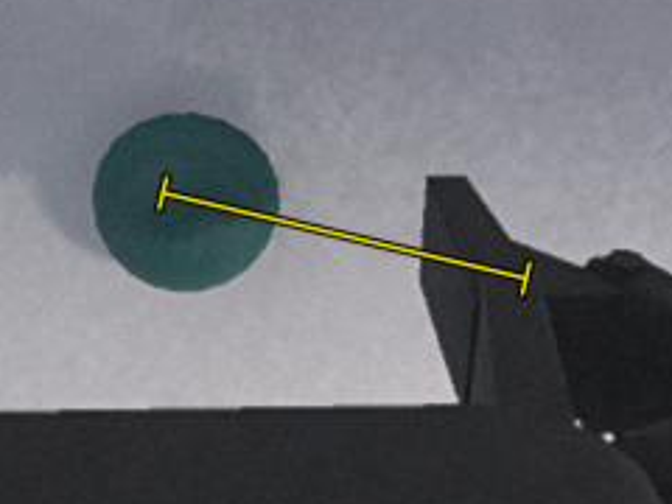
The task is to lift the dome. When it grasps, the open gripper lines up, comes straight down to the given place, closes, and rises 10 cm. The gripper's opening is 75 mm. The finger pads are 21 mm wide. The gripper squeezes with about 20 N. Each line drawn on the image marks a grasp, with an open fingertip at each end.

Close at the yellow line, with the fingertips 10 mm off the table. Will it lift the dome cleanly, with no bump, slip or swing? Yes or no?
No
